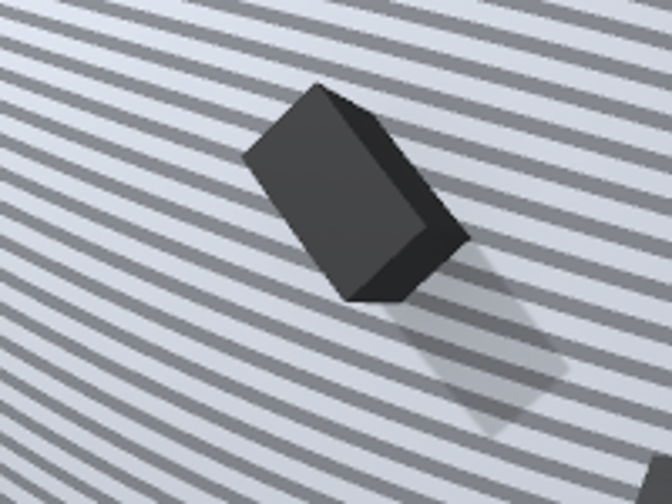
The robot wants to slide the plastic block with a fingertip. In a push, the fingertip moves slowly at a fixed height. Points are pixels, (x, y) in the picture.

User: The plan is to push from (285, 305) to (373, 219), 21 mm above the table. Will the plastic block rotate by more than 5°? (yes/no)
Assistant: yes
